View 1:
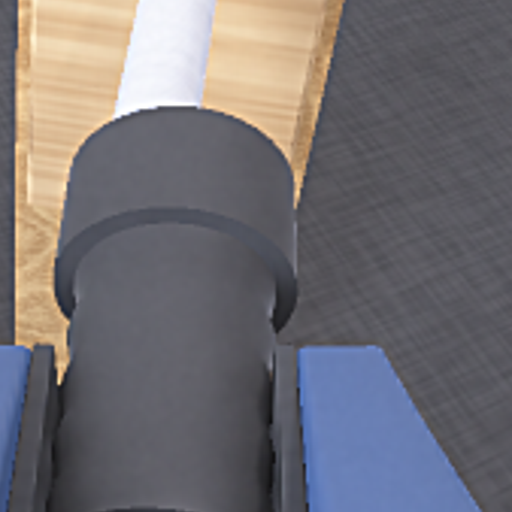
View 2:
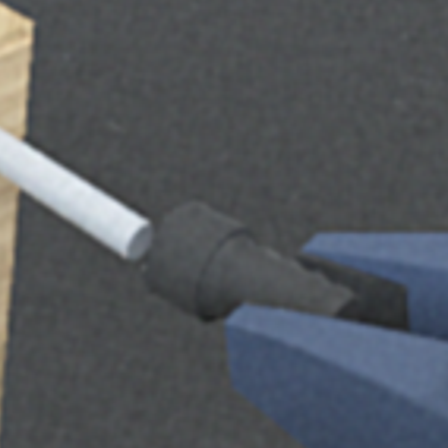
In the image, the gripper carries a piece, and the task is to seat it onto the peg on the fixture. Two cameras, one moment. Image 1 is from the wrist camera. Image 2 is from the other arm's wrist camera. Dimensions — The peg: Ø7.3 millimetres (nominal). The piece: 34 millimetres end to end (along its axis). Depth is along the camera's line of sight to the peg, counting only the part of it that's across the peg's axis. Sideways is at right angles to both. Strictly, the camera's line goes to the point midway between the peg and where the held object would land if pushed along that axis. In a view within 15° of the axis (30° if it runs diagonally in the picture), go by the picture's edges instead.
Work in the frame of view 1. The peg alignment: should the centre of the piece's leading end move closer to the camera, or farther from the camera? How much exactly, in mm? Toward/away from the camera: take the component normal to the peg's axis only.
farther, 1 mm
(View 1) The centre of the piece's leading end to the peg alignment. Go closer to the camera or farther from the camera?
farther
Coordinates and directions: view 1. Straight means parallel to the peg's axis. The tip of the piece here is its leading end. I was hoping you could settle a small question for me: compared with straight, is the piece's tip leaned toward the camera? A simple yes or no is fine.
No
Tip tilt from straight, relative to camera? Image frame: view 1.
2° away from the camera.
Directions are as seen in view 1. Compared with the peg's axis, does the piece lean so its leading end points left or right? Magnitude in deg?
left, 3°
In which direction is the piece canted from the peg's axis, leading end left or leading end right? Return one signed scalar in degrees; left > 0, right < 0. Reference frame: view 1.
+3
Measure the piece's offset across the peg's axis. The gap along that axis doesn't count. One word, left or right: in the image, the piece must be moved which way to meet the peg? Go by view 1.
left
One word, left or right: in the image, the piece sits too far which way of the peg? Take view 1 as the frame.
right
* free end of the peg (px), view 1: (152, 140)
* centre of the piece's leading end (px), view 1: (181, 188)
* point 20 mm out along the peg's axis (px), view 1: (118, 327)
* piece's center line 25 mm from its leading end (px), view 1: (164, 446)
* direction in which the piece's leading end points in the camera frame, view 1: [0.03, -0.57, 0.82]
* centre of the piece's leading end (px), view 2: (174, 247)
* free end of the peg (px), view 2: (139, 241)
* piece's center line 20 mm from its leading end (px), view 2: (268, 297)
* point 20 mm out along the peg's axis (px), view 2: (226, 297)
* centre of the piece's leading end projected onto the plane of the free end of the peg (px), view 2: (151, 232)
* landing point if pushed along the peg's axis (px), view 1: (188, 140)
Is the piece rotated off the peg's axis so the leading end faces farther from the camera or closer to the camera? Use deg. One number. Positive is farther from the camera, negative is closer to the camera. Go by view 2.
-1
